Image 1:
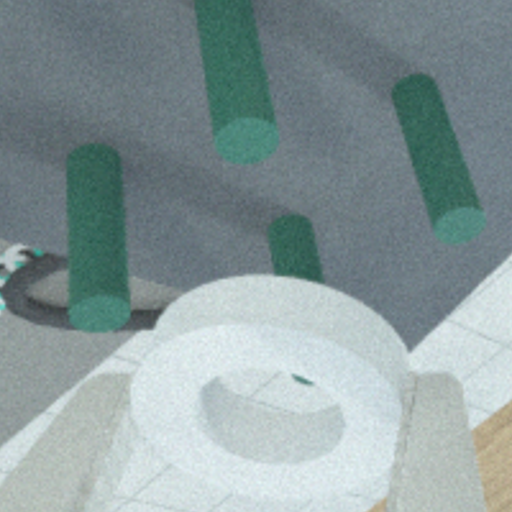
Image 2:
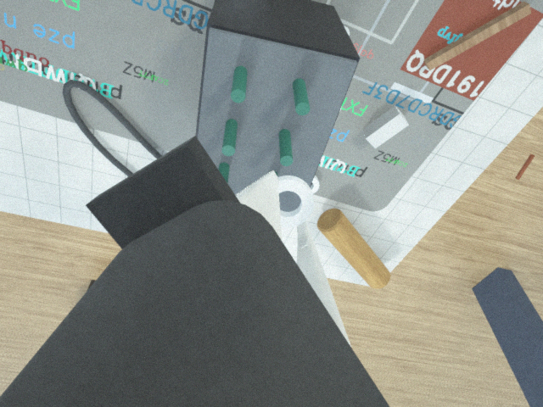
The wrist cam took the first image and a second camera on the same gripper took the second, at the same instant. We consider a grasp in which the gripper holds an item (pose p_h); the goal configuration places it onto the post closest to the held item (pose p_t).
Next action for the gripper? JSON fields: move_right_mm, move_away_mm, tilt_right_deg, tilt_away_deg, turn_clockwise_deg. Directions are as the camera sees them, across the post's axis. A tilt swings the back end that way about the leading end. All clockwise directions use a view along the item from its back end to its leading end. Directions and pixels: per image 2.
{"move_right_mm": 0.9, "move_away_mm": -0.1, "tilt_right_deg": 1, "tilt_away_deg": 20, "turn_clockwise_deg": 0}

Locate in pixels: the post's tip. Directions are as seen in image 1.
(247, 141)

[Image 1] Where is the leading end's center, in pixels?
(284, 367)

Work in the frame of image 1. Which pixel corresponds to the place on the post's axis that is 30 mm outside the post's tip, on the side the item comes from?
(284, 351)

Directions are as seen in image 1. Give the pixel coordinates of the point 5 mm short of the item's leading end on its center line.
(272, 408)

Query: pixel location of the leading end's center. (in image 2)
(287, 199)

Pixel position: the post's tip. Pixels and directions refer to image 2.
(286, 161)

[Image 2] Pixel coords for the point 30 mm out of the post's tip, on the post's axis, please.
(289, 197)

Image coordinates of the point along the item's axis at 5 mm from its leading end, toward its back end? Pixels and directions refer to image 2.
(287, 203)

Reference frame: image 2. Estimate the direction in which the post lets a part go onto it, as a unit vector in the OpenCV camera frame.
[-0.01, -0.67, 0.74]

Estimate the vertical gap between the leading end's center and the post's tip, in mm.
31.1

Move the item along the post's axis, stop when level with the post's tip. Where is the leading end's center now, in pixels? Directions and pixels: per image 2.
(284, 161)

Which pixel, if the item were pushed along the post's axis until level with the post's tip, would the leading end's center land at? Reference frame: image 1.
(246, 147)
